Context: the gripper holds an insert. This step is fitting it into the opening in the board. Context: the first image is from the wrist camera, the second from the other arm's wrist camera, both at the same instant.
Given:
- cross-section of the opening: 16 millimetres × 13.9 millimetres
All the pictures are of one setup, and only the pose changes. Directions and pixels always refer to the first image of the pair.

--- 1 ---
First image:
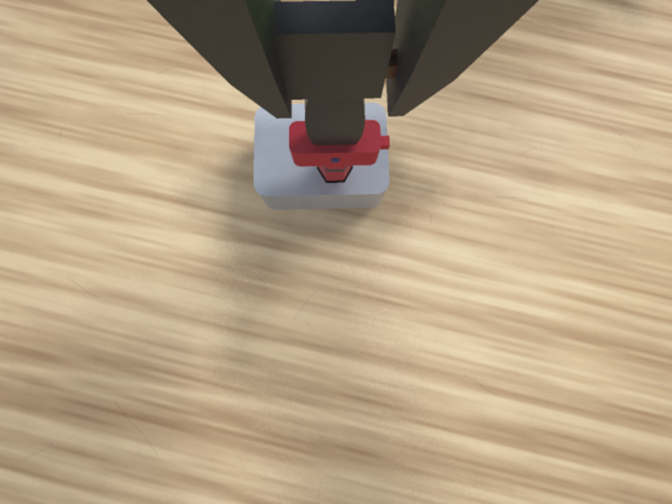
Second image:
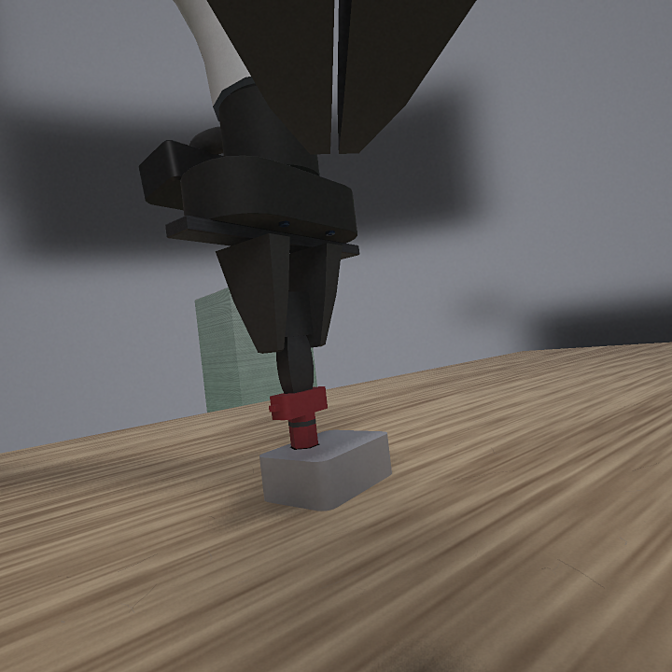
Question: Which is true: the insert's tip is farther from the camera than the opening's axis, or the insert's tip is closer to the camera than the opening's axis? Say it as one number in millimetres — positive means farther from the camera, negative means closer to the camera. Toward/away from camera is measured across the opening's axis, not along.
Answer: 0
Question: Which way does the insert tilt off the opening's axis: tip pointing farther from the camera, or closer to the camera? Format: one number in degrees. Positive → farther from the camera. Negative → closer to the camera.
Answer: 0

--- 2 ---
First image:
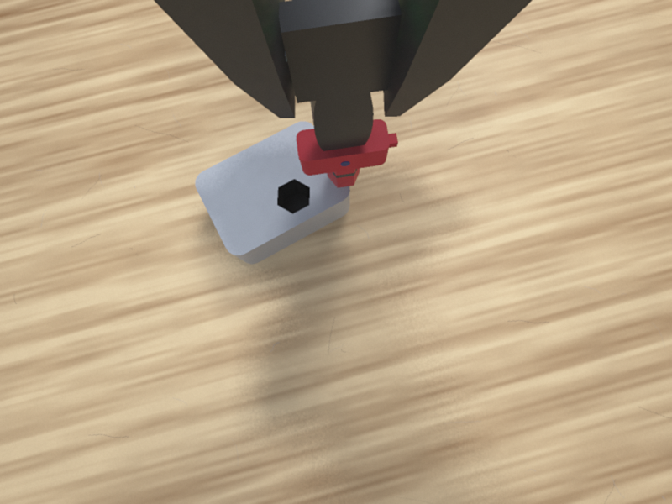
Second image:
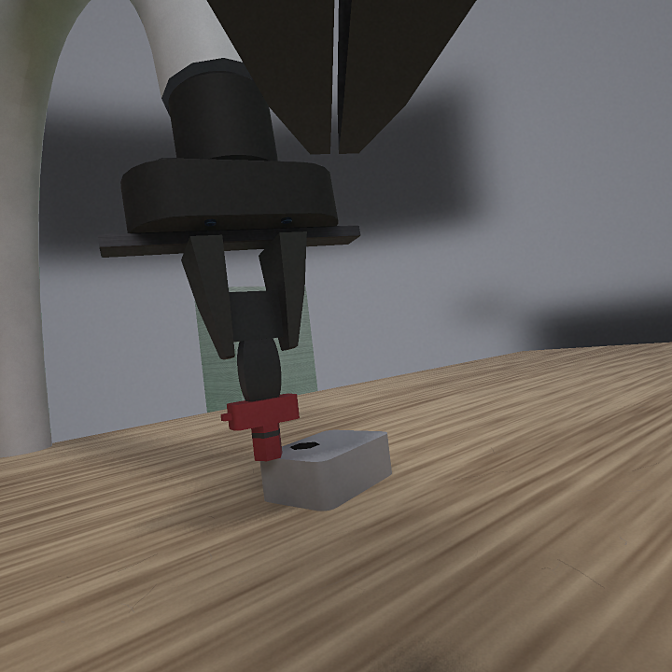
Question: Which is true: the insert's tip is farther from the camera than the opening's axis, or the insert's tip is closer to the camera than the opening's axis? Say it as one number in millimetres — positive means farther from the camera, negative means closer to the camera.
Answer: 5
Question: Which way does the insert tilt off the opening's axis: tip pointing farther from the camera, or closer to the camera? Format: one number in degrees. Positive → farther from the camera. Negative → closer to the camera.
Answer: -1
